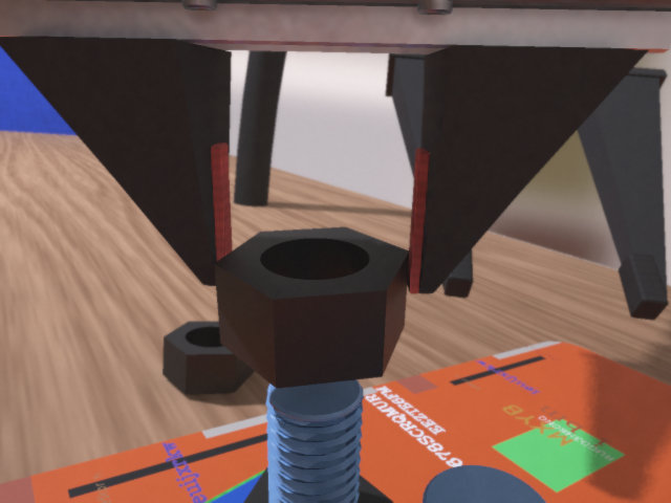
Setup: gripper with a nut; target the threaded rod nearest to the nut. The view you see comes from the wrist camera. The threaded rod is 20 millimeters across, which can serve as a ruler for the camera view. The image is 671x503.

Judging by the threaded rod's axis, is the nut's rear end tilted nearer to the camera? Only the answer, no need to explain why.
Yes
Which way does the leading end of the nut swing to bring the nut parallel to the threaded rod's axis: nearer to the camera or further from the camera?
Nearer
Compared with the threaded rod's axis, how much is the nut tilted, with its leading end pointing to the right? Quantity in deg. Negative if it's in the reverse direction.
+1
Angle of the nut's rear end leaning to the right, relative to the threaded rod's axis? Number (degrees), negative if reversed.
-1
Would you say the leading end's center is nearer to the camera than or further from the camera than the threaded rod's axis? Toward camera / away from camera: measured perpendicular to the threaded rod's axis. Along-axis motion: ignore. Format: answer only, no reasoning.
Further
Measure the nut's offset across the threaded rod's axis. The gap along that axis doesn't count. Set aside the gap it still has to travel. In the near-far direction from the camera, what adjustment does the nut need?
Move it nearer the camera.
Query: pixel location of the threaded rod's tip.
[315, 387]
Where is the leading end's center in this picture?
[315, 335]
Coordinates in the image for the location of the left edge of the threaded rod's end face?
[270, 387]
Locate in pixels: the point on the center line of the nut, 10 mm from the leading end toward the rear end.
[315, 290]
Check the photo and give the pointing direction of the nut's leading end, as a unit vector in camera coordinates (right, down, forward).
[-0.01, 0.93, 0.37]
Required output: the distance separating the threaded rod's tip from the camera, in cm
10.9 cm
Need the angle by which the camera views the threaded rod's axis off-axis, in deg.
57
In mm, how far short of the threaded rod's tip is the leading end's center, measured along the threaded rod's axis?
10.8 mm
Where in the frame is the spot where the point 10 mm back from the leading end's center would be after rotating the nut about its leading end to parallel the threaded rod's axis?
[316, 289]
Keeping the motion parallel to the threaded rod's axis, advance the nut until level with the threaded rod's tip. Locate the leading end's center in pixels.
[315, 382]
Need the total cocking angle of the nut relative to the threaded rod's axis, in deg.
3
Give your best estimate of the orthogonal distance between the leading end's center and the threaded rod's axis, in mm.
1.8
